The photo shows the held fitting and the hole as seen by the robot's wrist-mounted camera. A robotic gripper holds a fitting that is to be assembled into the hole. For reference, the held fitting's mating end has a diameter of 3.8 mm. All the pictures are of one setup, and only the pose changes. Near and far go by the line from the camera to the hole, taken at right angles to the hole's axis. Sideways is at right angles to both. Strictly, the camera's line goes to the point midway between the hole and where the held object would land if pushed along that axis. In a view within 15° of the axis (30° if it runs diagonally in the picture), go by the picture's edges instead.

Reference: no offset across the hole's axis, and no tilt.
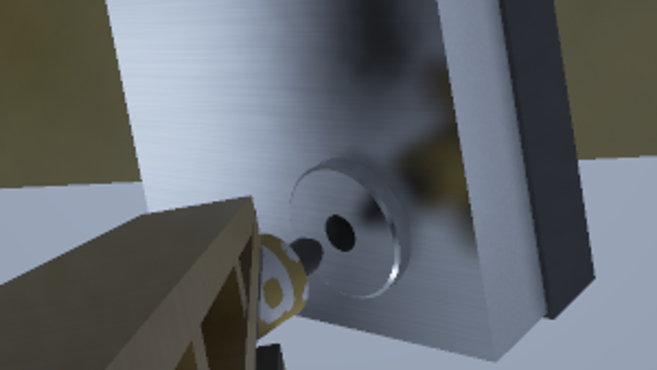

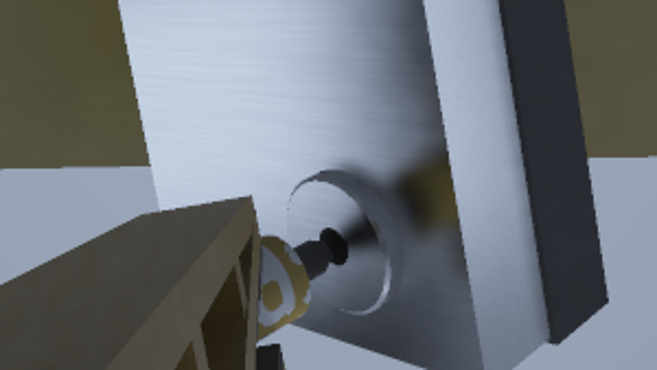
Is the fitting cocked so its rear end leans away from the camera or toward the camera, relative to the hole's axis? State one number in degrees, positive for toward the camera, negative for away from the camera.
0

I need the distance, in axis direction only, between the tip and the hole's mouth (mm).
1.4 mm

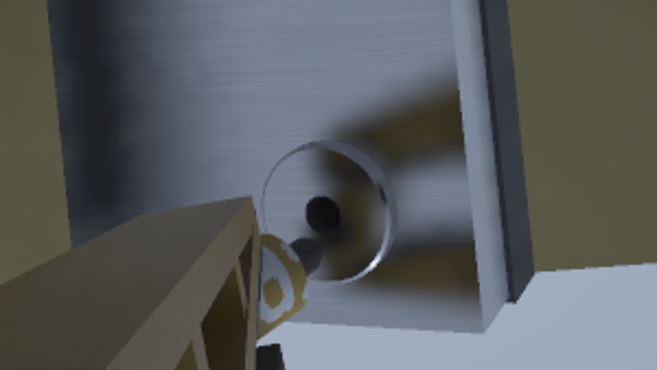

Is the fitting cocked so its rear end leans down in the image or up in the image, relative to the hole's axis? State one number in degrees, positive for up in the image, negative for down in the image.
-9

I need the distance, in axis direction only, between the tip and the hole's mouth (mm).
2.5 mm

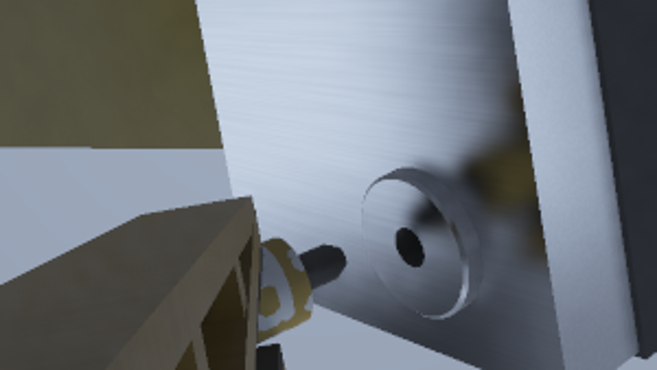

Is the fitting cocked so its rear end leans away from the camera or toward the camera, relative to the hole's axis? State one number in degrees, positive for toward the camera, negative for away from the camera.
-5

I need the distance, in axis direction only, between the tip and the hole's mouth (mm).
5.3 mm

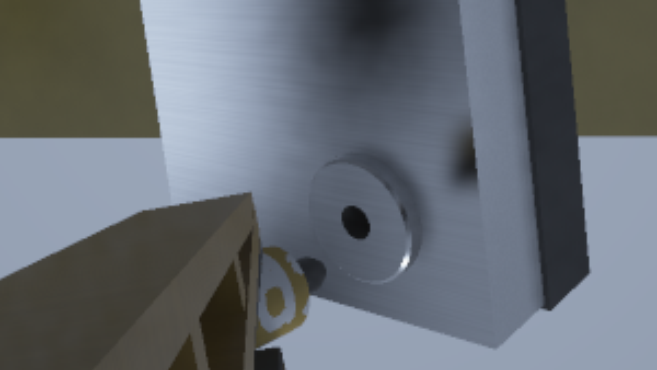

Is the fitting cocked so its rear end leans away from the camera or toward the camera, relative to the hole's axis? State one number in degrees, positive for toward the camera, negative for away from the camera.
4

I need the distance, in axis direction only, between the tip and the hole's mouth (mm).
11.2 mm

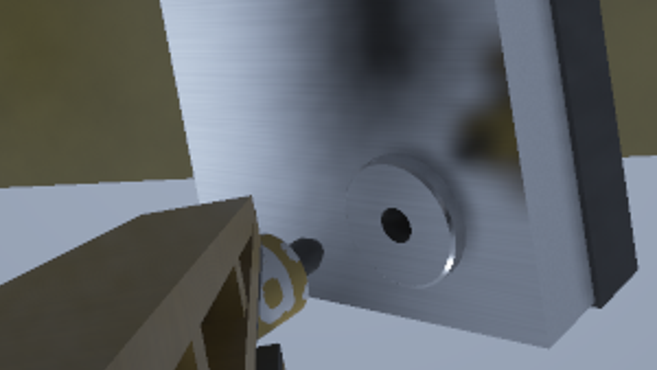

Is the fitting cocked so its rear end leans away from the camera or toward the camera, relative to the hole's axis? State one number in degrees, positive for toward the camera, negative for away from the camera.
0

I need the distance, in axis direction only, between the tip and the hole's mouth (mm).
11.8 mm

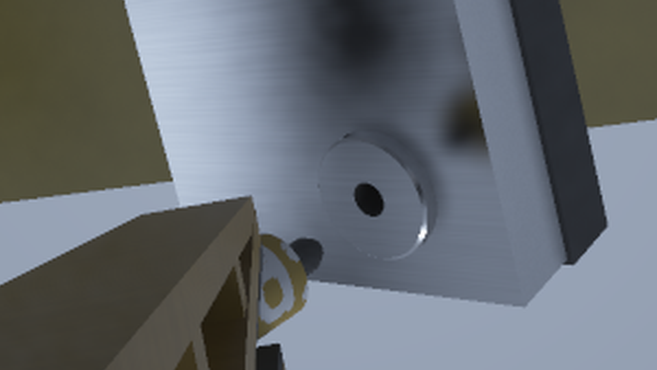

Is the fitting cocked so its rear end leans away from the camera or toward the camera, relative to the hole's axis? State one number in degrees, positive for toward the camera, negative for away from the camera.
0

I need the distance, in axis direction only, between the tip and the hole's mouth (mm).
12.1 mm

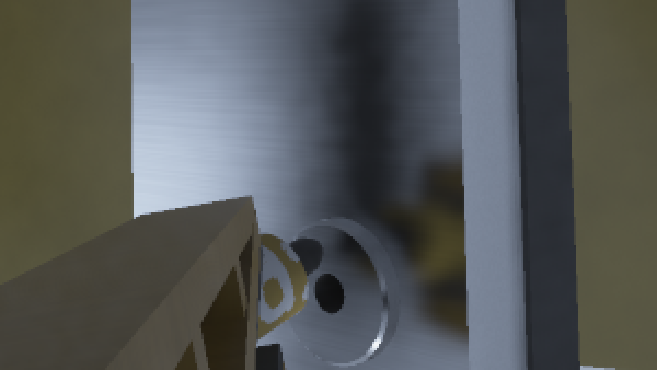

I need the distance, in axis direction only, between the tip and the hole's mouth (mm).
2.3 mm
